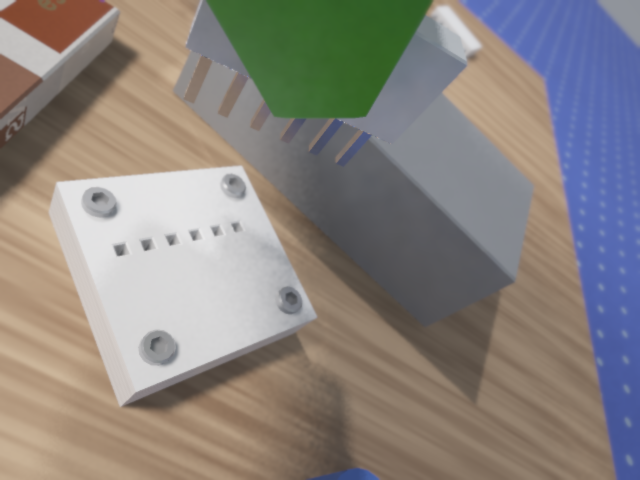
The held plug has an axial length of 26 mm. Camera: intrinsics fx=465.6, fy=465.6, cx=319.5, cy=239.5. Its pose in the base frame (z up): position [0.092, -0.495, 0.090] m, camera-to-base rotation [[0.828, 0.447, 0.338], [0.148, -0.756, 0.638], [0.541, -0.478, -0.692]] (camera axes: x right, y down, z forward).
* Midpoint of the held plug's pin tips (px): (269, 132)
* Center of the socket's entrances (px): (185, 236)
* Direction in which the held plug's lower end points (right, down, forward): [-0.50, 0.49, 0.72]
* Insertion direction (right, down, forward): [-0.54, 0.48, 0.69]
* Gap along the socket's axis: 33.0 mm
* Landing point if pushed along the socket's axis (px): (194, 235)
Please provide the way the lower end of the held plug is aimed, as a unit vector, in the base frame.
[0.04, 0.01, -1.00]
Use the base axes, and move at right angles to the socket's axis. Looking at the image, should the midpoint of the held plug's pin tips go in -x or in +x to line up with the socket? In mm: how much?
1.6 mm -x
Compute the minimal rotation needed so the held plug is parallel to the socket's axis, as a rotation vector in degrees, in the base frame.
[-1, 3, 0]
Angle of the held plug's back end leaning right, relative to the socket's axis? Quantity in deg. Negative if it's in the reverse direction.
-2
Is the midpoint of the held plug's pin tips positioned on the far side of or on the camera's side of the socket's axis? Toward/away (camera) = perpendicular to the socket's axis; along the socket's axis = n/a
Far side
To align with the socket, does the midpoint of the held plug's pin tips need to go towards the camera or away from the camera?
Towards
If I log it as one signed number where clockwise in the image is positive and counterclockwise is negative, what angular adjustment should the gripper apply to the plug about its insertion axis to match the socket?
-33°
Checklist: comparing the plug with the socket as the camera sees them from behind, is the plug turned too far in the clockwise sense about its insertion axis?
Yes
